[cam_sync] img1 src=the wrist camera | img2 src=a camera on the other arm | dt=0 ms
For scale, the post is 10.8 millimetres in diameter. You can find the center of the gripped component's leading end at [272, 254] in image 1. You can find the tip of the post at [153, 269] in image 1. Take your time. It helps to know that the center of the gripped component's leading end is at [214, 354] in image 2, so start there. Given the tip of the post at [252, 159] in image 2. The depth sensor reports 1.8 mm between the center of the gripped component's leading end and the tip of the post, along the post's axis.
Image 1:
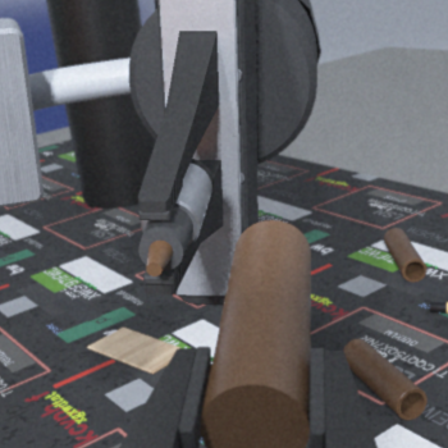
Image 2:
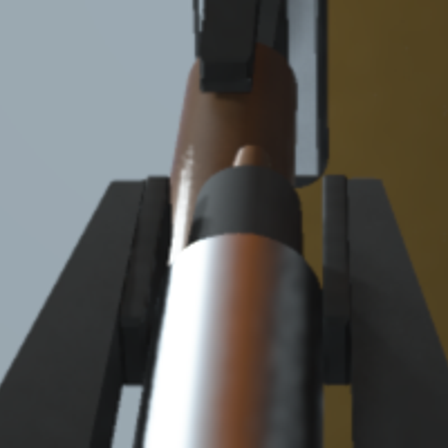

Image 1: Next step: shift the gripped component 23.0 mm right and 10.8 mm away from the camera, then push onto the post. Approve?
Not yet. That move goes the wrong way. Shift the gripped component 23.0 mm left and 10.8 mm away from the camera. Then guide it straight on.

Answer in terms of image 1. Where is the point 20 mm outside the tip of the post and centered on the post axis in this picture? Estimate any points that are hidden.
[134, 320]

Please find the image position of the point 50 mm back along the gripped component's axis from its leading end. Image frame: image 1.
[257, 408]

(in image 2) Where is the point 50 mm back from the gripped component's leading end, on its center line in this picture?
[240, 108]

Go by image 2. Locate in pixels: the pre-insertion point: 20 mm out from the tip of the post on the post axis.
[261, 59]

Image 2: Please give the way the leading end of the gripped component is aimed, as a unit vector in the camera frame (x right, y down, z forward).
[-0.01, 0.39, -0.92]

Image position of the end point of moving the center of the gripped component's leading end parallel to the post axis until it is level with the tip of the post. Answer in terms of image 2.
[213, 366]

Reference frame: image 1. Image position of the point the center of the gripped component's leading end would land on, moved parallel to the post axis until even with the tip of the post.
[273, 250]
